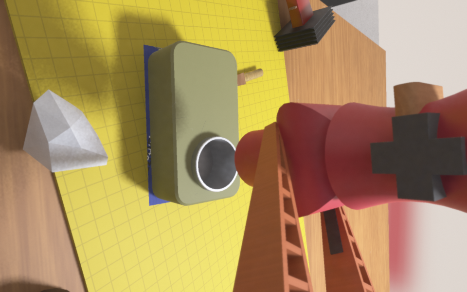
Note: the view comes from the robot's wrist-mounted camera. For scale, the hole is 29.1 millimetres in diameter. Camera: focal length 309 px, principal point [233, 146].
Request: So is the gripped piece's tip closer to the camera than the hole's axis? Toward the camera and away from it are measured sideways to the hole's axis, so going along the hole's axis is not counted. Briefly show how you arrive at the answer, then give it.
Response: Leading end at [255, 158], hole at [218, 164]
Gap along the axis ≈ 30.6 mm
Pushed straight in, it lands at [217, 156]
Its miss has a component of 1.9 px closer to the camera
Scale that way ≈ 1.36 px/mm
Offset = 1.9 / 1.36 = 1.4 mm
Answer: Yes

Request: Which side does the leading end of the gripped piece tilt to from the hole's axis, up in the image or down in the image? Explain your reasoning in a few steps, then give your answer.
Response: Leading end at [255, 158]
50 mm back along its center line: [345, 156]
If it were straight, that would be at [351, 163]
The difference has a component of 7.3 px up in the image
At about 2.69 px/mm, that's 7.3 / 2.69 = 2.7 mm
Its rear end leans asin(2.7 / 50) = 3° that way, so its leading end points down in the image
Answer: Down

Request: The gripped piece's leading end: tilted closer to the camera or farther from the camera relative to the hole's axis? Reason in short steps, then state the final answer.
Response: If it were straight, the gripped piece would be seen about 46° from end-on
It's seen about 41° from end-on
Its rear end leans 46 - 41 = 5° closer to the camera, so its leading end points farther from the camera
Answer: Farther
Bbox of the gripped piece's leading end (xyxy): [234, 132, 275, 185]
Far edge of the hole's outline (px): [237, 165]
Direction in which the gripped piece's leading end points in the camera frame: [-0.60, 0.05, 0.80]
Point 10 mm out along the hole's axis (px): [230, 165]
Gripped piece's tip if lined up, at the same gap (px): [257, 167]
